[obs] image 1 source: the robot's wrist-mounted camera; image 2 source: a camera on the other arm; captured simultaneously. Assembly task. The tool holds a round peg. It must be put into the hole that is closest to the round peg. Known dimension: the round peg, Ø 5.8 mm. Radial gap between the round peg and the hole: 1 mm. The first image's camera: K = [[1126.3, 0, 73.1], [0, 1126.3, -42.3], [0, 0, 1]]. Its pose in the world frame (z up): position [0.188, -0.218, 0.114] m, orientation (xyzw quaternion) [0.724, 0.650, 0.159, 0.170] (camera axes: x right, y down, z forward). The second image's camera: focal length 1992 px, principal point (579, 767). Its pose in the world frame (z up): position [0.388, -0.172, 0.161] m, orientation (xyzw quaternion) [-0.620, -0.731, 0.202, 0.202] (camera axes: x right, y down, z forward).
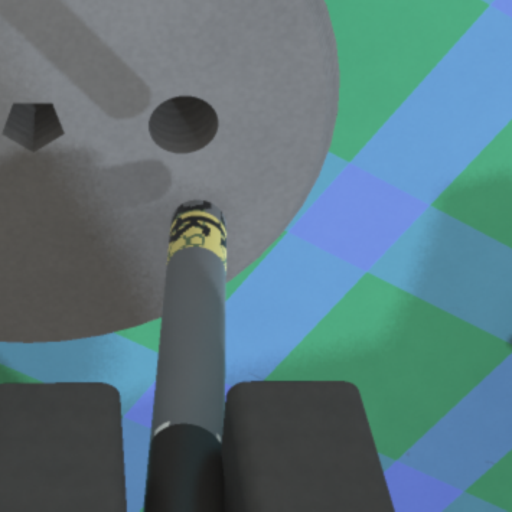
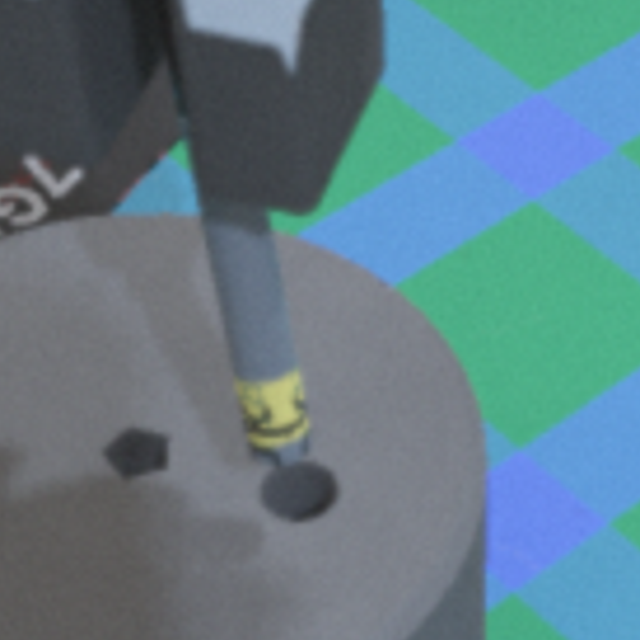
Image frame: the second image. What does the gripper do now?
Tilt the round peg's back end 4° right and 12° to the near side, pivoting on its tip. Move the round peg 0.1 cm right and 0.5 cm to the far side. Then guide it straight in.
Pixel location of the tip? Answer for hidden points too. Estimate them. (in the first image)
(198, 221)
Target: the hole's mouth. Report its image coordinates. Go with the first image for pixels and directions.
(183, 125)
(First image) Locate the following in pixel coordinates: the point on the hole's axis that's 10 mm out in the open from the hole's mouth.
(192, 181)
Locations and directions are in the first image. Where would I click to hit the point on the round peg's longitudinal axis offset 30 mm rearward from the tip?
(188, 417)
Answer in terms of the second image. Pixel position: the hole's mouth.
(299, 490)
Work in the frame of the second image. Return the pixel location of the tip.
(281, 450)
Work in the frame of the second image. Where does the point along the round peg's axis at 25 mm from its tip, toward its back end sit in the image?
(233, 207)
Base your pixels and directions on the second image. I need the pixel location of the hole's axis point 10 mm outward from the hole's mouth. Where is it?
(291, 420)
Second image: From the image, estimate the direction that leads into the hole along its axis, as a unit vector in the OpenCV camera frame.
[-0.04, 0.55, 0.84]
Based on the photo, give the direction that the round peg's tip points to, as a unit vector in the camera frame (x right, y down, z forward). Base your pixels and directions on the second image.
[0.05, 0.69, 0.72]
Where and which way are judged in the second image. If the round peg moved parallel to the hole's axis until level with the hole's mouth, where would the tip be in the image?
(290, 527)
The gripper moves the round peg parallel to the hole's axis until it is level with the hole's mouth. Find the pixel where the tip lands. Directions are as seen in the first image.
(188, 158)
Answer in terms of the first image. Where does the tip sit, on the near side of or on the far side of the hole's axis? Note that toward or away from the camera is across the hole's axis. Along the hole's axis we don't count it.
far side
